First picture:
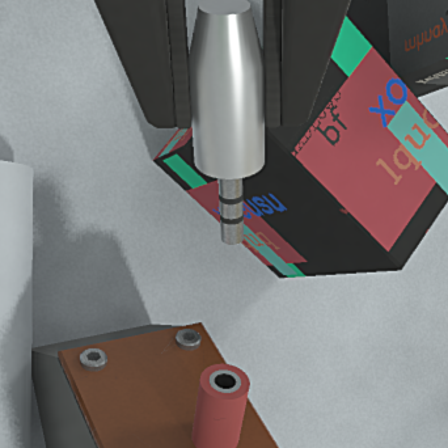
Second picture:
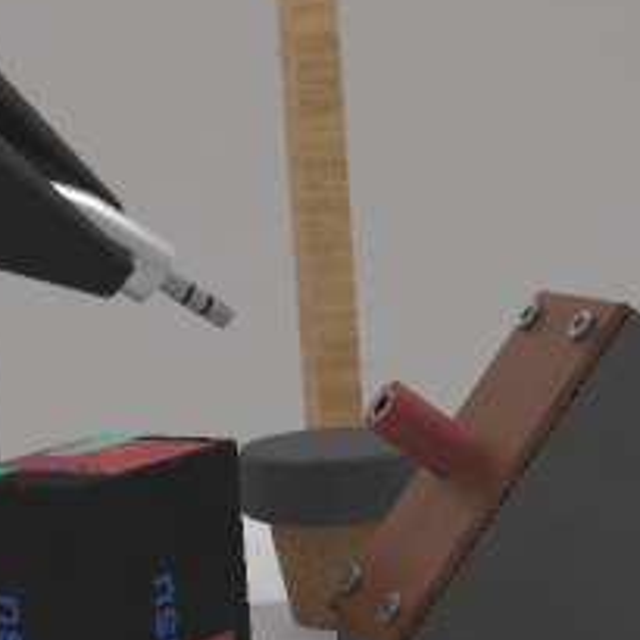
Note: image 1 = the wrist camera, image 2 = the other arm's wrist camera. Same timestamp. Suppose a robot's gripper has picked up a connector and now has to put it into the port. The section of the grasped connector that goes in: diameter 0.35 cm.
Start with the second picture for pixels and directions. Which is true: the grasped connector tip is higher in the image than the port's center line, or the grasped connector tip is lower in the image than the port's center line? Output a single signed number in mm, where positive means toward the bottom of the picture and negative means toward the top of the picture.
3
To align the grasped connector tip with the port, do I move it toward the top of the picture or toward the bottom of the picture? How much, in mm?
up, 3 mm
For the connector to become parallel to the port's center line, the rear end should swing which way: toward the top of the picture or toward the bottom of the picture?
up
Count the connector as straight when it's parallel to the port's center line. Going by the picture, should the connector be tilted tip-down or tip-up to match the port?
tip-down
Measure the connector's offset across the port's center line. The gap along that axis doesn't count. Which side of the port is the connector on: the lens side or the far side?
the lens side
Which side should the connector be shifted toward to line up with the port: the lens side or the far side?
the far side
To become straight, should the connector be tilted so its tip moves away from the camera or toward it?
It should be tilted so its tip moves toward the camera.
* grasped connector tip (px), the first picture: (232, 240)
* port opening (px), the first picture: (225, 381)
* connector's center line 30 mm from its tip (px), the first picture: (225, 50)
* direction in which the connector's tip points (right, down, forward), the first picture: [-0.02, 0.74, 0.68]
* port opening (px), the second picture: (382, 404)
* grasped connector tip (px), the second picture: (228, 319)
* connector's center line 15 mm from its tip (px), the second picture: (149, 270)
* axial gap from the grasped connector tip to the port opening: 28 mm
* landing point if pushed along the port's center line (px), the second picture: (373, 421)
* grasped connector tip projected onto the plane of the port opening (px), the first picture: (211, 371)
